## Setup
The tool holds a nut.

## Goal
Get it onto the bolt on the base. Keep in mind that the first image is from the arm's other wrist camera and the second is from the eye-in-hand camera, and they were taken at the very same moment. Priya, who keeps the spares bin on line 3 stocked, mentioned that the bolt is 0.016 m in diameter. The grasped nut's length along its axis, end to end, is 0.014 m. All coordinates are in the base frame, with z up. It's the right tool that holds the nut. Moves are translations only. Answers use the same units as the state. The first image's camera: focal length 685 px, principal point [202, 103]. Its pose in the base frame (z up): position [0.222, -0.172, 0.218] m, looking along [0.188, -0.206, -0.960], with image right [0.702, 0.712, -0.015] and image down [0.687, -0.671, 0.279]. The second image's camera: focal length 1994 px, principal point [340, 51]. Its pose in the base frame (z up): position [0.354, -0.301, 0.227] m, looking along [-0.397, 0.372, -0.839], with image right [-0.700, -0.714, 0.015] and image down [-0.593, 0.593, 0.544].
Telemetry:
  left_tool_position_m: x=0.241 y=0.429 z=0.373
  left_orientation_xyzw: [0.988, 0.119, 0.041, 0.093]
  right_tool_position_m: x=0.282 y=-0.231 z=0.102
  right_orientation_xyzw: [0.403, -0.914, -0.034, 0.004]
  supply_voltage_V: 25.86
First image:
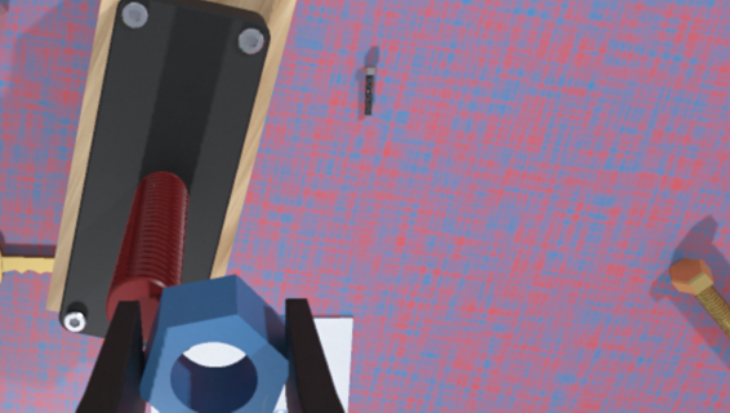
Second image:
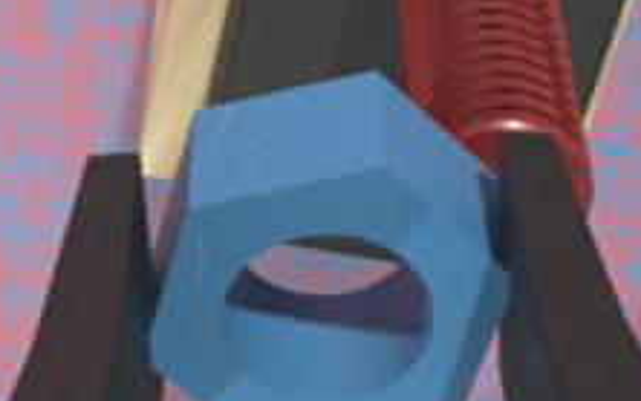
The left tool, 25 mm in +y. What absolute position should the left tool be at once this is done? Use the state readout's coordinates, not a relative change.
x=0.241 y=0.454 z=0.373

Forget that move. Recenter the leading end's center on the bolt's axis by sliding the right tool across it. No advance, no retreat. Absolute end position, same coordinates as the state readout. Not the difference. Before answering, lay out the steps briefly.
Now at x=0.282 y=-0.231 z=0.102
Move by x=-0.012 y=-0.010 z=0.000
x: 0.282 - 0.012 = 0.270
y: -0.231 - 0.010 = -0.241
z: 0.102 + 0.000 = 0.102
Final answer: x=0.270 y=-0.241 z=0.102
